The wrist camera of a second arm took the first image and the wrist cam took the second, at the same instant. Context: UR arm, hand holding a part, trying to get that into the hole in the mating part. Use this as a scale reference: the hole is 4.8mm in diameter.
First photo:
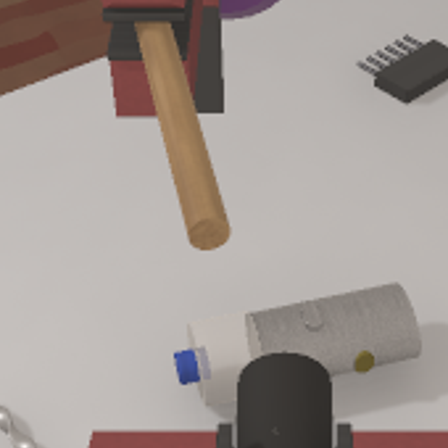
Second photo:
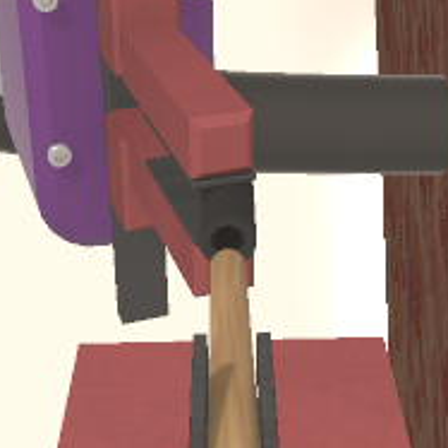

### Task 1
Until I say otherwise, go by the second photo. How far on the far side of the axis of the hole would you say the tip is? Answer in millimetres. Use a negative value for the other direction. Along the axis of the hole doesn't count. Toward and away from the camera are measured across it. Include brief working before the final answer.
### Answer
The second photo: tip at (228, 265), hole at (228, 241)
The first photo: tip at (209, 234), hole at (284, 383)
Let g be the gap along the axis, d the offset away from the second photo's camera, and s the offset to the right in the second photo
s ≈ 0.0 mm
In the second photo it looks 3.1 mm out along the axis: 0.49 g + 0.87 d = 3.1
In the first photo it looks 15.4 mm out along the axis: 0.77 g - 0.64 s = 15.4
Solving: g = 20.0 mm, d = -7.7 mm
Final answer: -7.7
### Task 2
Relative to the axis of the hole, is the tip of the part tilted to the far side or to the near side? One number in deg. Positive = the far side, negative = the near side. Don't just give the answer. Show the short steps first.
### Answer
Tip at (228, 265)
30 mm back along its center line: (231, 357)
If it were straight, that would be at (229, 416)
The difference has a component of 54.4 px to the near side
At about 8.03 px/mm, that's 54.4 / 8.03 = 6.8 mm
Its tail end leans asin(6.8 / 30) = 13° that way, so its tip points to the far side
Final answer: +13
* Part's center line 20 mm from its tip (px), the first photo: (178, 120)
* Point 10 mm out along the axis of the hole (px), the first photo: (284, 303)
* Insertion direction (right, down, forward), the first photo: [0.00, 0.69, -0.72]
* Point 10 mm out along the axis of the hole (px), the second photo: (228, 277)
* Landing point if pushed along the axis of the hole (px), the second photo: (227, 195)
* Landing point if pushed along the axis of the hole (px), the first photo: (199, 383)
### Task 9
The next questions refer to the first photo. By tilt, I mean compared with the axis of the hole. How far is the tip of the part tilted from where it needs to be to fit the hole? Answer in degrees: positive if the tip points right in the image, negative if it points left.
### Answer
+13°
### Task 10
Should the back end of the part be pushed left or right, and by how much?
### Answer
Right, 13°
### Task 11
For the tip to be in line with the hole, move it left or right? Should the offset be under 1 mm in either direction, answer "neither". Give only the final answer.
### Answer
Right
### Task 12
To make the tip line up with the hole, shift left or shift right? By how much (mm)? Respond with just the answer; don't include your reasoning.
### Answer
7.8 mm right
